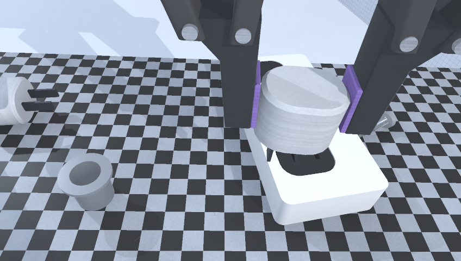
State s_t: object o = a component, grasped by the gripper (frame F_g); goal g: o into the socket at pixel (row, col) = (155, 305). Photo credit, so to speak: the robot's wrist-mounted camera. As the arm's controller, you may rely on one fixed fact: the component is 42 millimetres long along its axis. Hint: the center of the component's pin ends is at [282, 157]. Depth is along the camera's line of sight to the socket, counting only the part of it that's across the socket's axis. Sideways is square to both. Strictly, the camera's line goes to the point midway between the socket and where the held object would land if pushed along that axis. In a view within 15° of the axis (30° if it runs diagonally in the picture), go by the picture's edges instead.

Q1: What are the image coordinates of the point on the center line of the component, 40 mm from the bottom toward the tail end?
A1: [305, 89]
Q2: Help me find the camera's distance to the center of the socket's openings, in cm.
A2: 17.5 cm
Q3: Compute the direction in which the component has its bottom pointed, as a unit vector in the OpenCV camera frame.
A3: [-0.08, 0.67, 0.74]
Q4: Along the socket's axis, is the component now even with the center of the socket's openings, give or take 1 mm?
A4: no
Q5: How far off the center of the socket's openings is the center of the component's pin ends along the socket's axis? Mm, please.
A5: 22 mm
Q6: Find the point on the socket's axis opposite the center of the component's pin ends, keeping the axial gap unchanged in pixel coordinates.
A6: [315, 127]
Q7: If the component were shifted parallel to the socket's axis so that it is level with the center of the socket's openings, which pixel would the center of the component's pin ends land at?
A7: [274, 184]
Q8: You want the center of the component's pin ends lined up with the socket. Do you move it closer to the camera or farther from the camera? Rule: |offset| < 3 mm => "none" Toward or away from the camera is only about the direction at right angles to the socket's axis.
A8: farther
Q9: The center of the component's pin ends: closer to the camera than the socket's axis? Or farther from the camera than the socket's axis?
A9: closer
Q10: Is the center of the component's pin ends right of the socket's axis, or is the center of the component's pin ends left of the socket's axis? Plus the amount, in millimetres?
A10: left, 10 mm
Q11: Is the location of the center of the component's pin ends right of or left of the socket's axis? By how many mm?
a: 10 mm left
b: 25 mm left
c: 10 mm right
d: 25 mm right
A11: a
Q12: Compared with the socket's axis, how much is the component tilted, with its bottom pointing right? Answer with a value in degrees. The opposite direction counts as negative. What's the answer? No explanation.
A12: -2
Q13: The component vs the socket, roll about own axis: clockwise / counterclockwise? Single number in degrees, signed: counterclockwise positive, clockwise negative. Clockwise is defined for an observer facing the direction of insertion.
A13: -15
